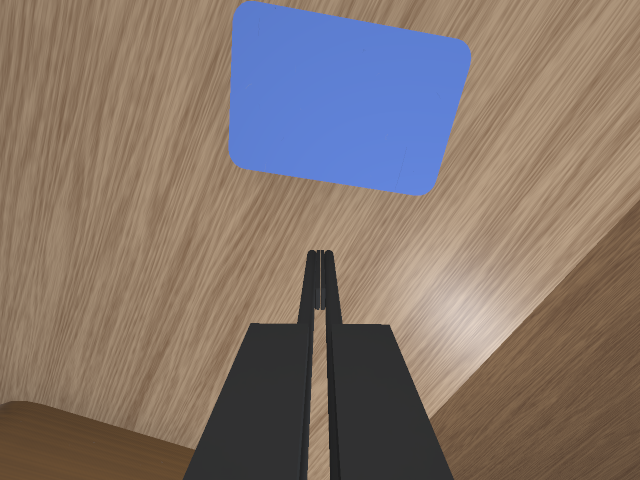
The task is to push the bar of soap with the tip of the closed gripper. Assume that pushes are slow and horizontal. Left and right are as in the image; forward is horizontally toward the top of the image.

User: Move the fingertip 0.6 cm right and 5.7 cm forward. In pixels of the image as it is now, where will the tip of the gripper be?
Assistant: [334, 143]

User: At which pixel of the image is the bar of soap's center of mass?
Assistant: [340, 114]

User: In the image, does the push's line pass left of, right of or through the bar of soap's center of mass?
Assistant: Through it

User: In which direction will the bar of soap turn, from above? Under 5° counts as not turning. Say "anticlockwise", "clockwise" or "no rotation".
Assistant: no rotation

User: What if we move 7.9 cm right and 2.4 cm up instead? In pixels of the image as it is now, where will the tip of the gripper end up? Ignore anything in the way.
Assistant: [499, 278]

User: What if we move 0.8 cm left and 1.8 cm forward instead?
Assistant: [305, 224]

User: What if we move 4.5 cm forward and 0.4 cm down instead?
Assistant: [320, 170]

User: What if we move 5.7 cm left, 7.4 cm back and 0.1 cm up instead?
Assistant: [229, 368]
